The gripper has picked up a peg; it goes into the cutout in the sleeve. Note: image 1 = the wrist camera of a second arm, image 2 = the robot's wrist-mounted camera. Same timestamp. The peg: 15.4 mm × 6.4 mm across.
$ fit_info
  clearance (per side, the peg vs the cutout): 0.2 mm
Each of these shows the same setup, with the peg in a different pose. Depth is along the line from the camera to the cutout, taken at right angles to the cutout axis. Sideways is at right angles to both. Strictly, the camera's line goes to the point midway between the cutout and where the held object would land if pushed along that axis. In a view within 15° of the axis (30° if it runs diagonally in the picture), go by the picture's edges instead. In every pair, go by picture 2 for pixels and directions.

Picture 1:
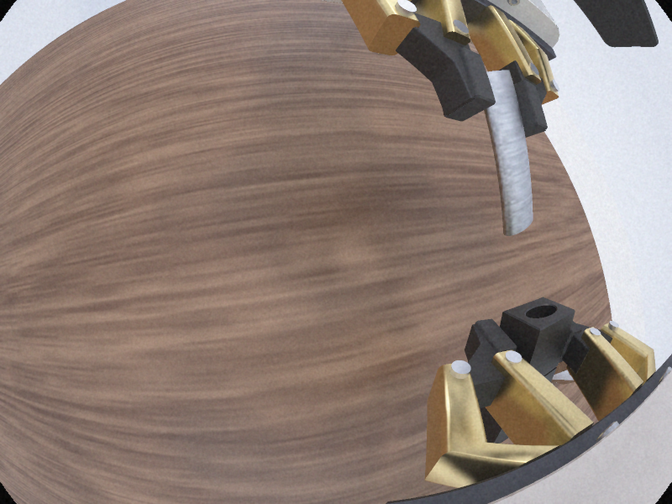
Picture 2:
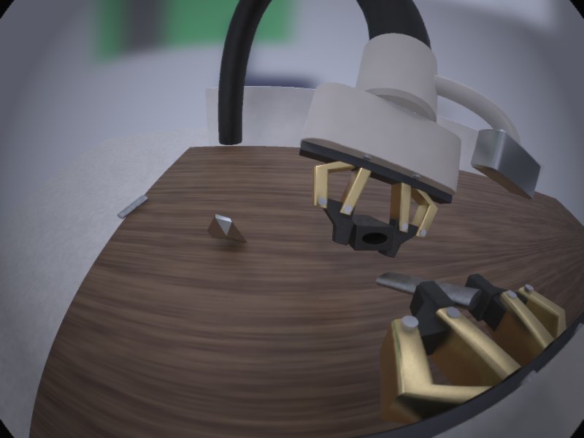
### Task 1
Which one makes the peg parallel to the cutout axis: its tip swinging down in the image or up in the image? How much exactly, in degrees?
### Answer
up, 9 degrees
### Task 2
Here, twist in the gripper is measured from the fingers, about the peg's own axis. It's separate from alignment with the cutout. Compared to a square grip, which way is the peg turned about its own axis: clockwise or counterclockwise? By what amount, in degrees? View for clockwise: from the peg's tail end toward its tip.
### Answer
counterclockwise, 2 degrees
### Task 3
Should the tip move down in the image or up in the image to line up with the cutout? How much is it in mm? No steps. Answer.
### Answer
up, 14 mm
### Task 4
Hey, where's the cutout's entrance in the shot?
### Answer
(375, 238)
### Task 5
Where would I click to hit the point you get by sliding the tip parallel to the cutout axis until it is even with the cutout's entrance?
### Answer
(371, 262)

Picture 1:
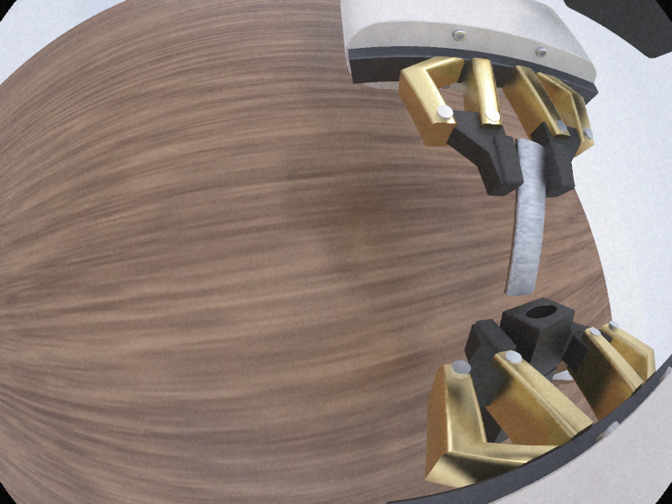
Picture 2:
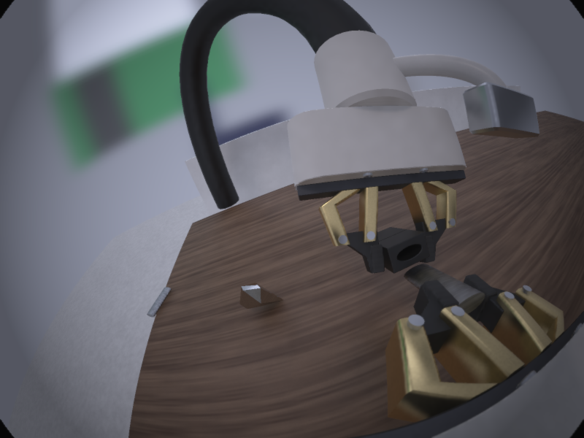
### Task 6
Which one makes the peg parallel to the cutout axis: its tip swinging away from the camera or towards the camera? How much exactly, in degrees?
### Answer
towards, 3 degrees
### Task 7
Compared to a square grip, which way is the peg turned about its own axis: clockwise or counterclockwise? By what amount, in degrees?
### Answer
counterclockwise, 20 degrees
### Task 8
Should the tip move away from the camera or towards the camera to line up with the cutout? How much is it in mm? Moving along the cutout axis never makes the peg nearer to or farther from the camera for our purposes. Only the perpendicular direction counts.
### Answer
towards, 7 mm
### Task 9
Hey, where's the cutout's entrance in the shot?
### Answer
(410, 252)
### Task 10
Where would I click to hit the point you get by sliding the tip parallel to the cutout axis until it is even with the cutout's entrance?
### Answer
(414, 270)

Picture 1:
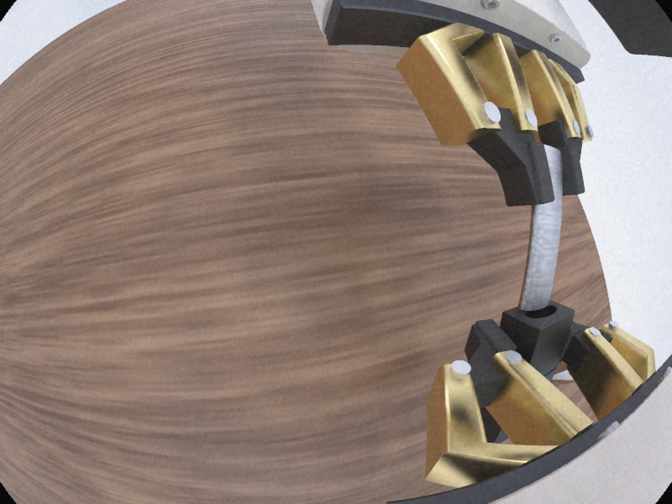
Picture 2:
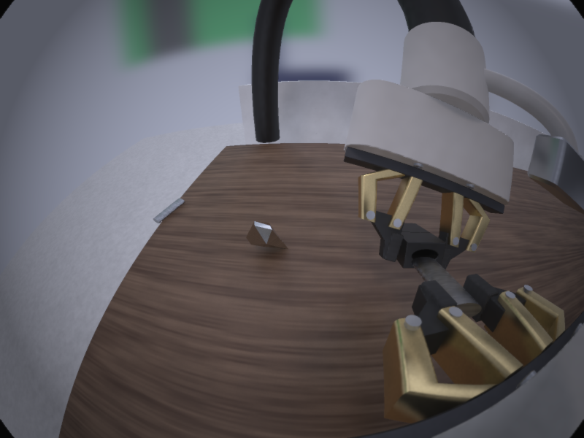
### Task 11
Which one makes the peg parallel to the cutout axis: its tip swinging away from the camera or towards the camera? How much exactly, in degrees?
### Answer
towards, 2 degrees
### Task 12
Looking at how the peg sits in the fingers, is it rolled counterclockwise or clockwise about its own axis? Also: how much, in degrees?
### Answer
clockwise, 2 degrees
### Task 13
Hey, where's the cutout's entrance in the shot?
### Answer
(425, 255)
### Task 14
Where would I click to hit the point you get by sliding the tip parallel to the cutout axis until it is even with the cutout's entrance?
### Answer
(424, 262)

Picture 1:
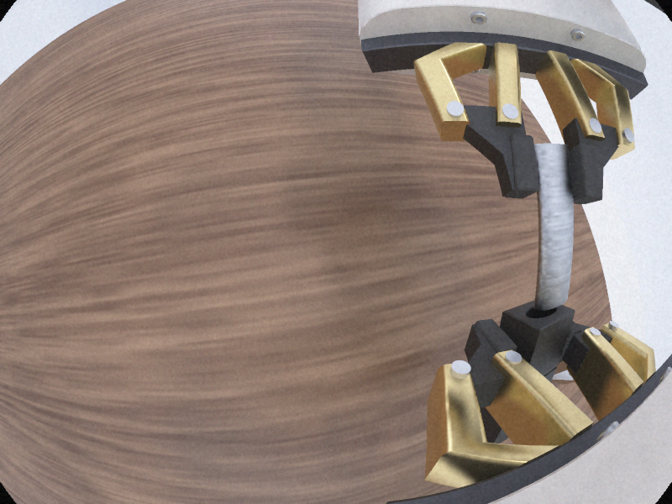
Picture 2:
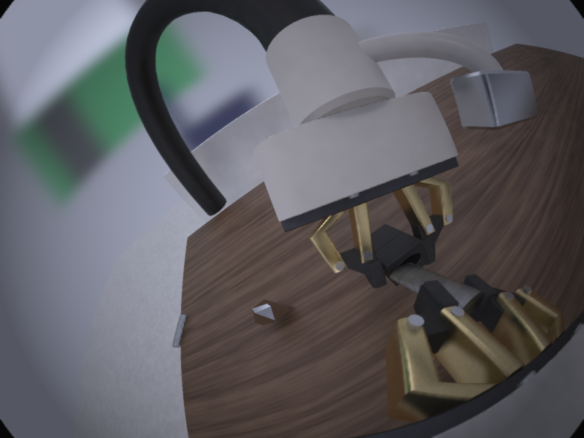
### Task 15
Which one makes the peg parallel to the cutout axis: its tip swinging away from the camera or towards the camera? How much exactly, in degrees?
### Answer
away, 3 degrees
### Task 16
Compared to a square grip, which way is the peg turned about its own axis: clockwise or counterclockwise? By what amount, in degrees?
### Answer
counterclockwise, 22 degrees
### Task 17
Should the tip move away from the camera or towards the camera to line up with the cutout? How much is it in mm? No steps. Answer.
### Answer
away, 2 mm
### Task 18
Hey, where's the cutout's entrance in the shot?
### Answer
(409, 263)
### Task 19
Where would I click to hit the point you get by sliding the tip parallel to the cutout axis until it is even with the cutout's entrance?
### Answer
(401, 270)

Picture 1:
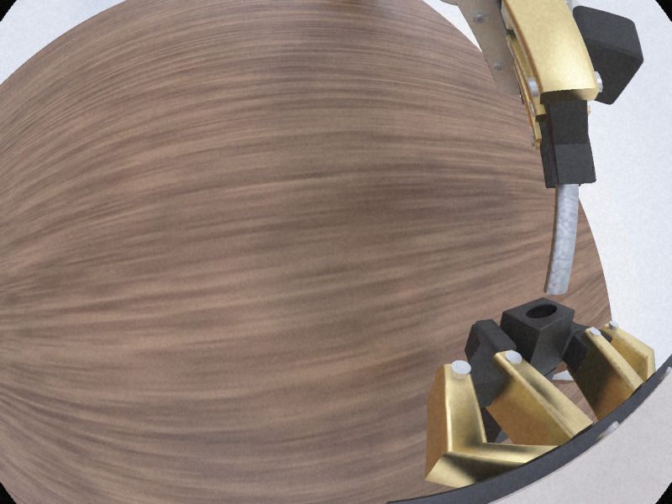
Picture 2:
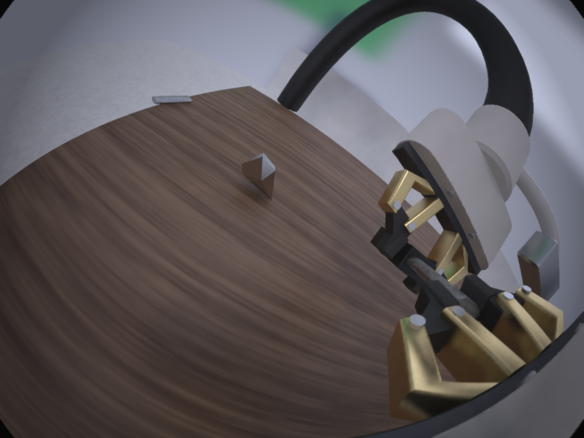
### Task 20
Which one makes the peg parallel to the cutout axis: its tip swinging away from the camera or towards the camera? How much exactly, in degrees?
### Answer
towards, 6 degrees
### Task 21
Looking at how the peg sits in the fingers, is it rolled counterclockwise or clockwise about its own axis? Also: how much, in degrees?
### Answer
clockwise, 29 degrees
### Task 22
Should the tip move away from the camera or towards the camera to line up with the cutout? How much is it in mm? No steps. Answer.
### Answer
away, 6 mm
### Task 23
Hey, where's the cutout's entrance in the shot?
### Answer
(418, 267)
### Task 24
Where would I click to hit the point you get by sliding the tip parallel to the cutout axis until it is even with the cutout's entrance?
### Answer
(413, 261)
